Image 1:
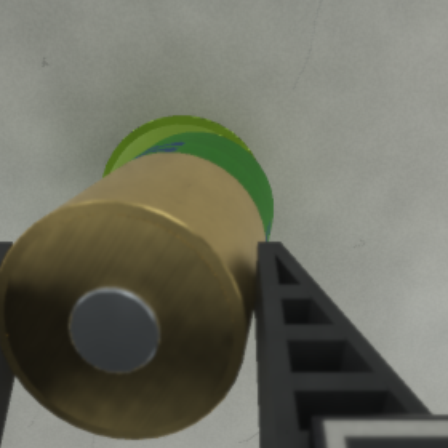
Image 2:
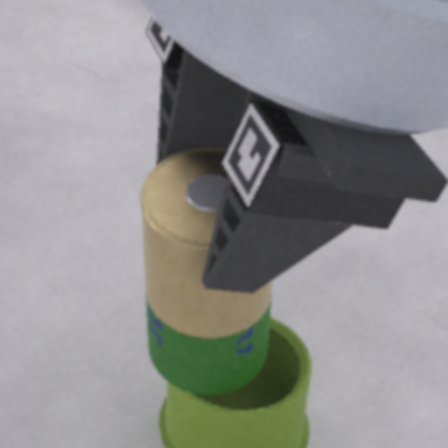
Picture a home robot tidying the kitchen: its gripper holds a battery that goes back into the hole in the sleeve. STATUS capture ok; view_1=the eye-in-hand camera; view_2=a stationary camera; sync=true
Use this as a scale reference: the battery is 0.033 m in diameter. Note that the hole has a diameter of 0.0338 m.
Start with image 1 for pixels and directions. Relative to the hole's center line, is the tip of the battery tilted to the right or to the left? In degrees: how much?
Right, 8°

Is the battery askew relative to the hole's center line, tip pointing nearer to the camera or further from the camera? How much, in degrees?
Further, 4°

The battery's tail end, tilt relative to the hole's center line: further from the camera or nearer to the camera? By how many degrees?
Nearer, 4°

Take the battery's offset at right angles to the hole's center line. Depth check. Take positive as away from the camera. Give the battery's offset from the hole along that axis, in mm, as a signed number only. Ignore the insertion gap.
-8.4

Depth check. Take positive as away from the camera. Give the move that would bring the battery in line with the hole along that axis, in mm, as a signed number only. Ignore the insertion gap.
+8.4

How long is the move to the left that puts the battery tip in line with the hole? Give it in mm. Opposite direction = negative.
3.9
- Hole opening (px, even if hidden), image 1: [176, 236]
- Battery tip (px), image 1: [198, 207]
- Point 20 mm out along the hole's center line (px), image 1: [169, 274]
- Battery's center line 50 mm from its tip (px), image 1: [138, 294]
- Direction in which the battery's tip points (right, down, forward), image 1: [0.14, -0.28, 0.95]
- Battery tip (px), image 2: [207, 344]
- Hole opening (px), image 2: [239, 358]
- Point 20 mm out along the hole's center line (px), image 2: [244, 306]
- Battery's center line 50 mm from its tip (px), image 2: [209, 225]
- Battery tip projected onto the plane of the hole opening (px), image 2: [207, 351]
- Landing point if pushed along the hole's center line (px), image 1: [198, 203]

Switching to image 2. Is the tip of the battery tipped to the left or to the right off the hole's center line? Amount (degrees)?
Right, 1°
